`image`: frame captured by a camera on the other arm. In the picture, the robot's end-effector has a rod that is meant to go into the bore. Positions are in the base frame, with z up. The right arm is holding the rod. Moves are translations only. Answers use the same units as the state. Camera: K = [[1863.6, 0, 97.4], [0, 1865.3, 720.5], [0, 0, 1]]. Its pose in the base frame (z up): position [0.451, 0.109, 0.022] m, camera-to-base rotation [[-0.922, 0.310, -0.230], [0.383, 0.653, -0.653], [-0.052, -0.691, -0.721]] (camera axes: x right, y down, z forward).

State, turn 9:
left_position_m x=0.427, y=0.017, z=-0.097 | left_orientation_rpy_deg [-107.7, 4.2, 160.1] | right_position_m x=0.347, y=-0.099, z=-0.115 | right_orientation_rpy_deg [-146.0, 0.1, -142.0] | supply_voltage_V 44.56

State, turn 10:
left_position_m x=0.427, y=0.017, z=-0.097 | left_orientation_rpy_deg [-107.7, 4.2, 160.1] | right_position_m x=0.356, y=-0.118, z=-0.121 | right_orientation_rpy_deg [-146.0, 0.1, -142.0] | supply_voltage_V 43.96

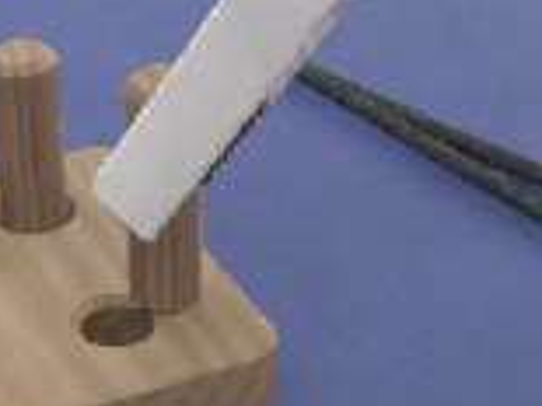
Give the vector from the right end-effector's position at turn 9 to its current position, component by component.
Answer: x=0.009, y=-0.019, z=-0.006
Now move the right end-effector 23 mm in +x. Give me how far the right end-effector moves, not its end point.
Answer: x=0.023, y=0.000, z=0.000
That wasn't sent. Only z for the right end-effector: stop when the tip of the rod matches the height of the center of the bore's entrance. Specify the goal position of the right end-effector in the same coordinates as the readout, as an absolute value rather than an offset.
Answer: x=0.356, y=-0.118, z=-0.121
